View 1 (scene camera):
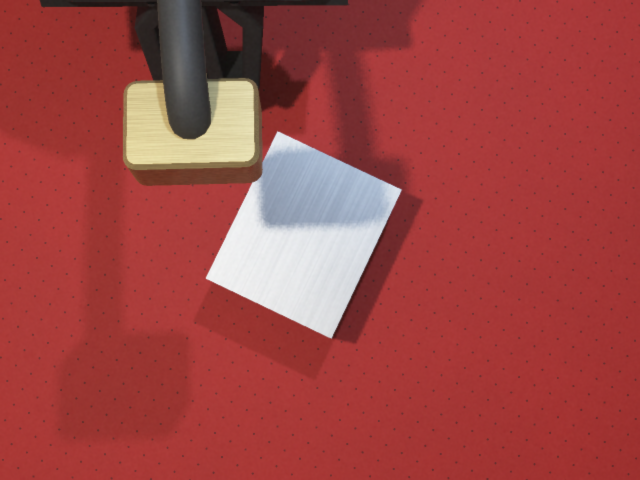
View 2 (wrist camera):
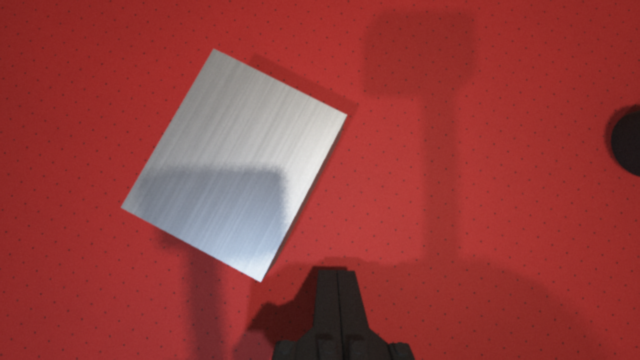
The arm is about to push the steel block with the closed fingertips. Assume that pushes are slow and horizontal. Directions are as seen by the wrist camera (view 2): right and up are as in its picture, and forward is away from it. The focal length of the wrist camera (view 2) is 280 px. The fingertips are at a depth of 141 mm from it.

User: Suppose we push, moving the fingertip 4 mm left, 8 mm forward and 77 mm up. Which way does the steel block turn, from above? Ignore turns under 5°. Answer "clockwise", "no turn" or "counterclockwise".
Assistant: counterclockwise

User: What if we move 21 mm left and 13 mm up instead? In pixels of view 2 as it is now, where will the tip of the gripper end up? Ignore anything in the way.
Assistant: [294, 258]

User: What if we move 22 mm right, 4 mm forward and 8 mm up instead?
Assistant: [377, 265]

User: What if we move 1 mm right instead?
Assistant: [337, 283]

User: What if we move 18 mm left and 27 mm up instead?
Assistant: [300, 230]

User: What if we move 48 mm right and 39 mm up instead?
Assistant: [431, 207]
